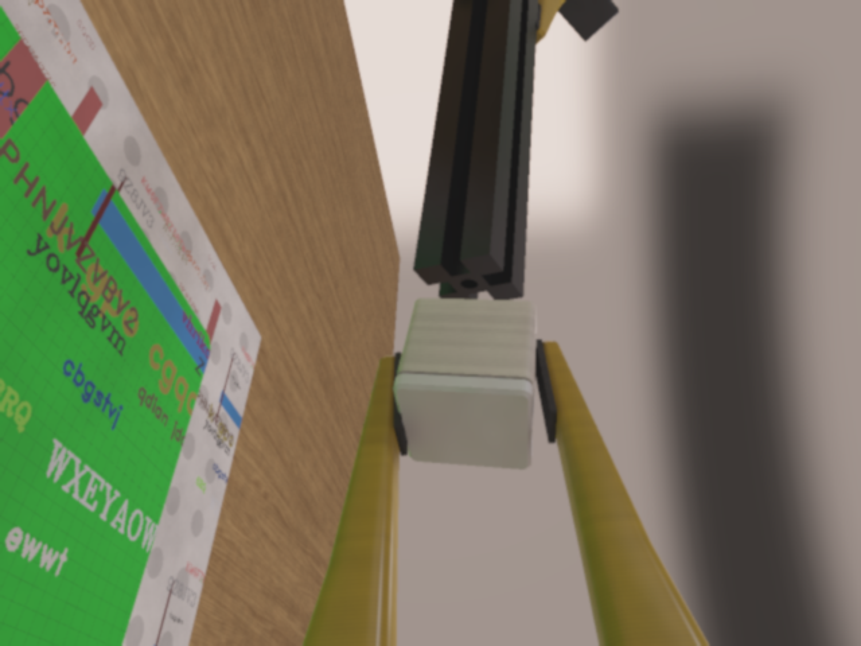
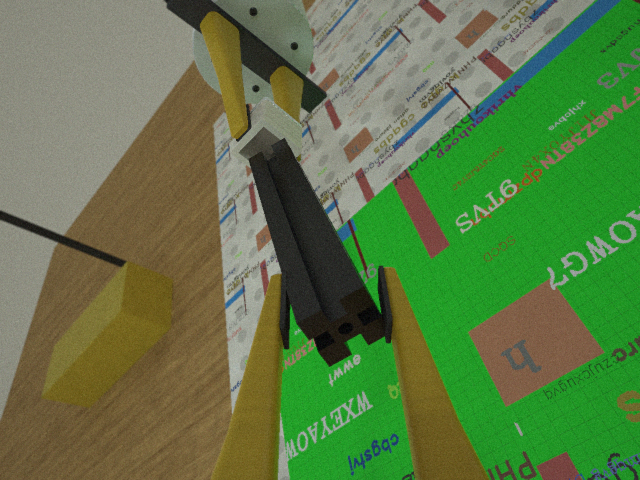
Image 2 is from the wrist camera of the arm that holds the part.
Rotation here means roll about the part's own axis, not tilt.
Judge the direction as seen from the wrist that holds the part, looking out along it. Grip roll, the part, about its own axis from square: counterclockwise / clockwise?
counterclockwise
